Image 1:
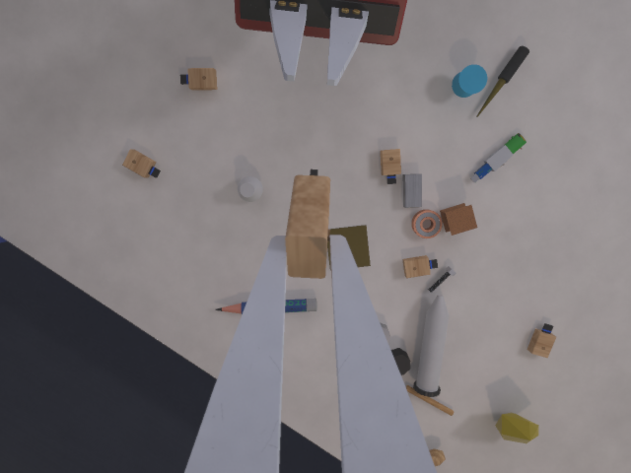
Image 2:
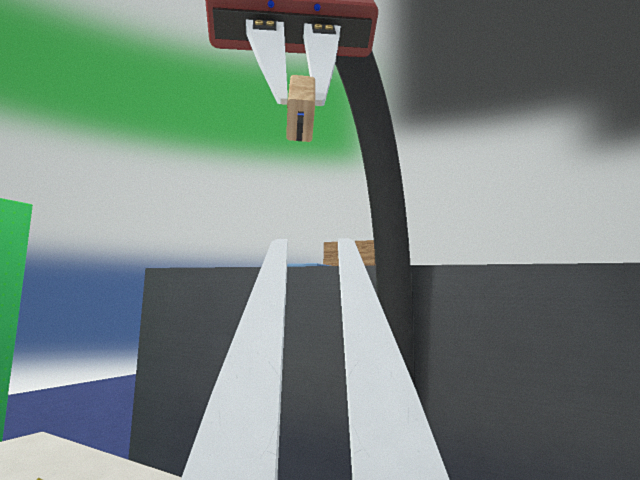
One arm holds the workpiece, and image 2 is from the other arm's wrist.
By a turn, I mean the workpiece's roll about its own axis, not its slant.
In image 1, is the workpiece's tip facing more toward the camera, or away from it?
Away
